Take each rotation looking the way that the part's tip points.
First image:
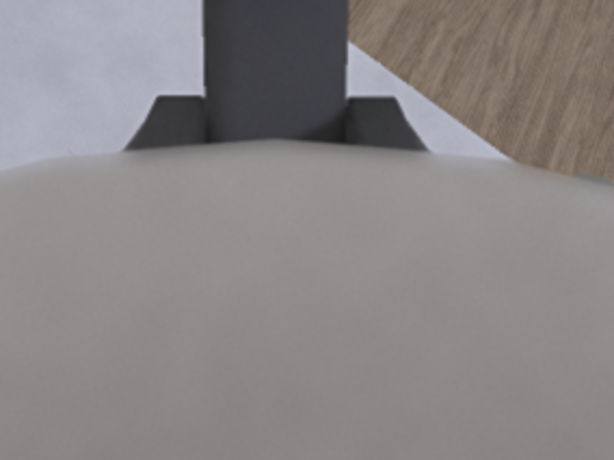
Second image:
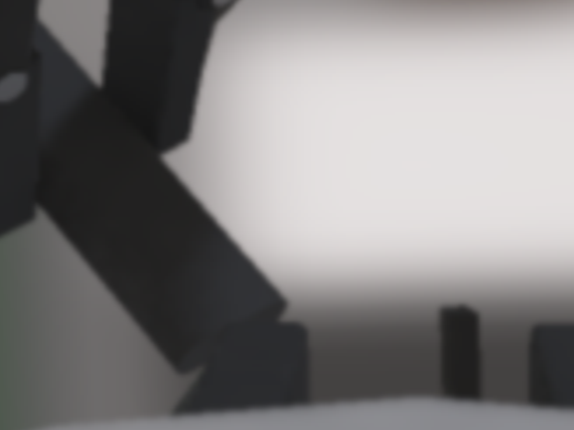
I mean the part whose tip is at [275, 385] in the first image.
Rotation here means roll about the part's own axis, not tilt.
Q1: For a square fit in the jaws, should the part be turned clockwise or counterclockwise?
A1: Clockwise
